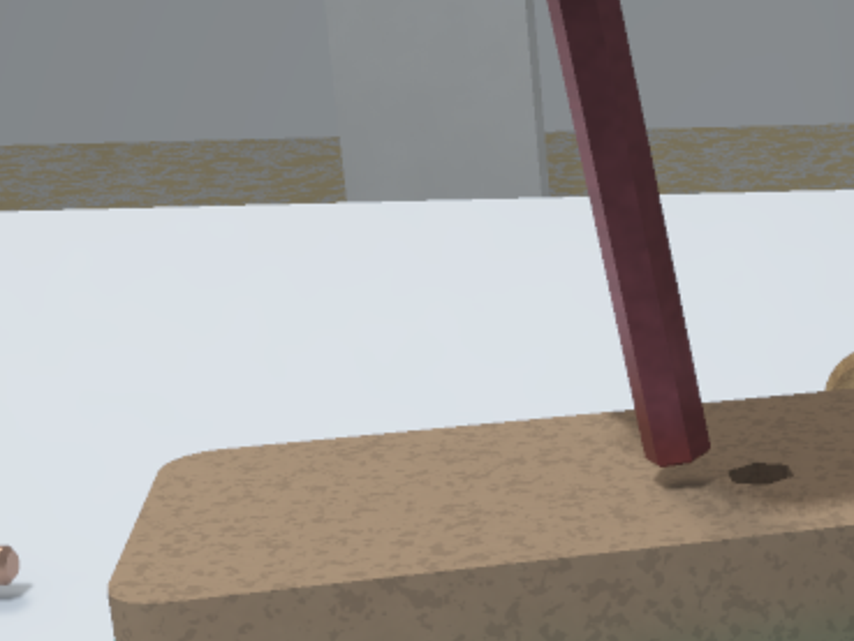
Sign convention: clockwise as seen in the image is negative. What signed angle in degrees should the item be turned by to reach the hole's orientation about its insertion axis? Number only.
-17

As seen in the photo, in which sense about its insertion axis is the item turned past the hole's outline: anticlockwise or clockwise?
anticlockwise

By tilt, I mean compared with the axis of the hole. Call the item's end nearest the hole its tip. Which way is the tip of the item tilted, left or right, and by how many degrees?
Right, 8 degrees

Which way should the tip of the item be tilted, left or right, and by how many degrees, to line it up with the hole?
Left, 8 degrees

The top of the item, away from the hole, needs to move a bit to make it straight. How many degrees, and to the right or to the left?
8° to the right

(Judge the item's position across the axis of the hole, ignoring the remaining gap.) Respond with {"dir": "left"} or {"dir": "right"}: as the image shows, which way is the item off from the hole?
{"dir": "left"}

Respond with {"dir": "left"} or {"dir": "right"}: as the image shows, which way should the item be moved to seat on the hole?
{"dir": "right"}

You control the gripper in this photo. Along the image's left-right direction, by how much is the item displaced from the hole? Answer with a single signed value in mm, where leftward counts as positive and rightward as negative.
+6.1 mm
